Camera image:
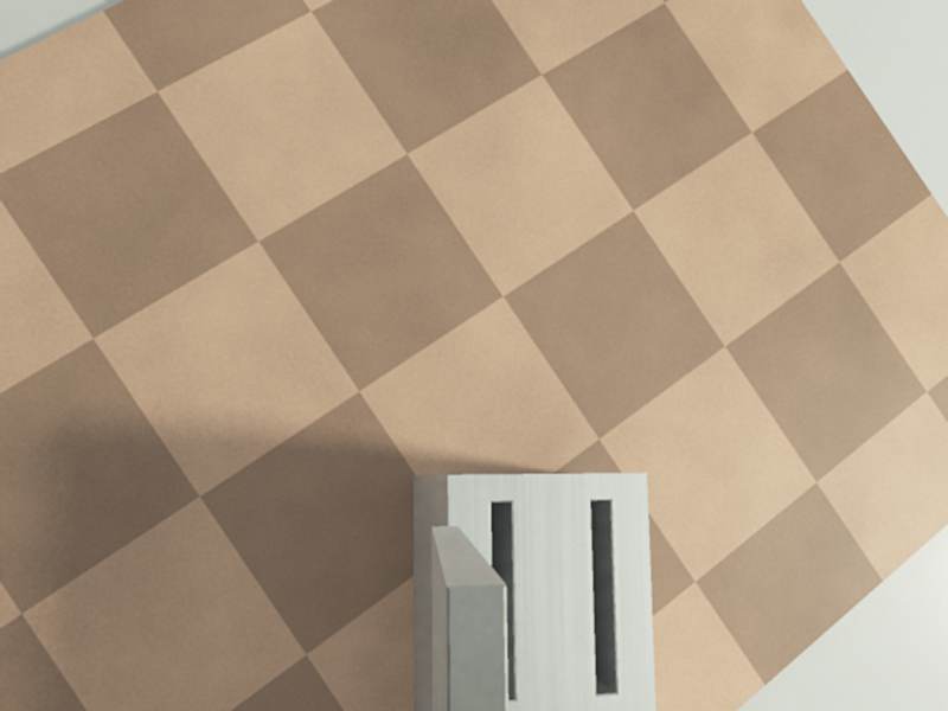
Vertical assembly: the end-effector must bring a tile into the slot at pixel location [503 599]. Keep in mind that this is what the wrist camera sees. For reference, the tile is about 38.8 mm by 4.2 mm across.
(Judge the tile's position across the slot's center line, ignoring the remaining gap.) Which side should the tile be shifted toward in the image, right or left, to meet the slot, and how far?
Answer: Right, 18 mm

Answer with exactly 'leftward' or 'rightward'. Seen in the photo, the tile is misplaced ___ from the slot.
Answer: leftward

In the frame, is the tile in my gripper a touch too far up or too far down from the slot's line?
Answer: down

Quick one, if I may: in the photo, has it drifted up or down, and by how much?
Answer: Down, 3 mm

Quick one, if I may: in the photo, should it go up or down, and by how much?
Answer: Up, 3 mm

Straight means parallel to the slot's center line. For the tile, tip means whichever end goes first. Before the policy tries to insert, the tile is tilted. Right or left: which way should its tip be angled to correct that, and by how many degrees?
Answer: Left, 8 degrees
